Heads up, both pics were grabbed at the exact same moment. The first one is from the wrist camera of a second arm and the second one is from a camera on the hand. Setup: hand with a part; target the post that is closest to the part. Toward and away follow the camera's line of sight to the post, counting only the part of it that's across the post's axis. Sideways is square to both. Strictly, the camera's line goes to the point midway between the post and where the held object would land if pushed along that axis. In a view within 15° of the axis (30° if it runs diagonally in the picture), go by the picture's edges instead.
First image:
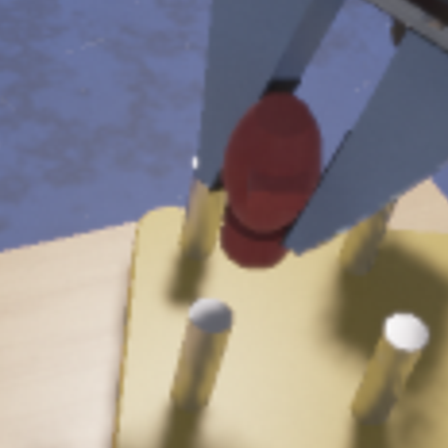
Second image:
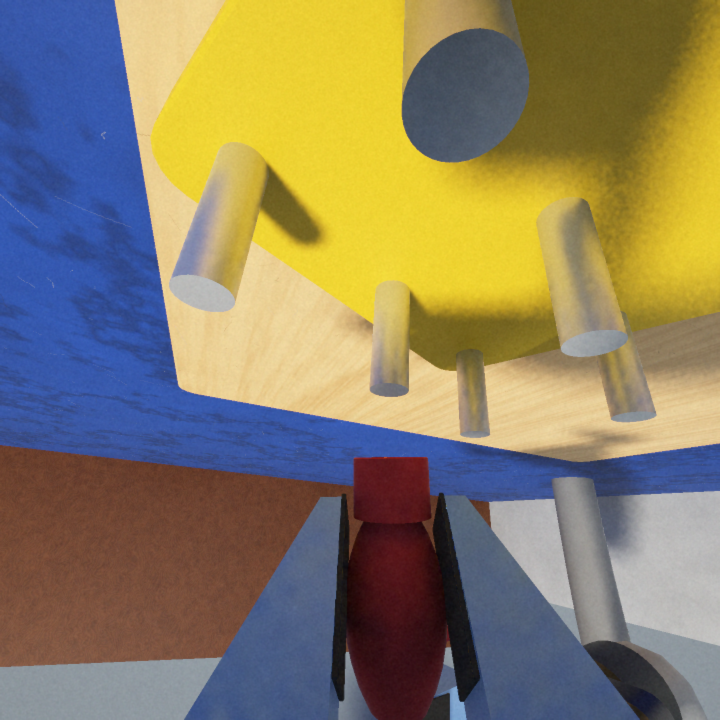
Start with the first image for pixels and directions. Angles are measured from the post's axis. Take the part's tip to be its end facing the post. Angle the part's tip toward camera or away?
toward
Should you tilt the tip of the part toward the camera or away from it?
toward
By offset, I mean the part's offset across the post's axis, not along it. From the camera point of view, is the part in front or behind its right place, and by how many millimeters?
Behind, 8.7 mm
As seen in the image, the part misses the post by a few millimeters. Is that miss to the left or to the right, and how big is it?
To the right, 5.3 mm
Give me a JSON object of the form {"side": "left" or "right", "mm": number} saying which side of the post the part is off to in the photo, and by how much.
{"side": "right", "mm": 5.3}
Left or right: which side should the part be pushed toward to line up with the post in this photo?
left
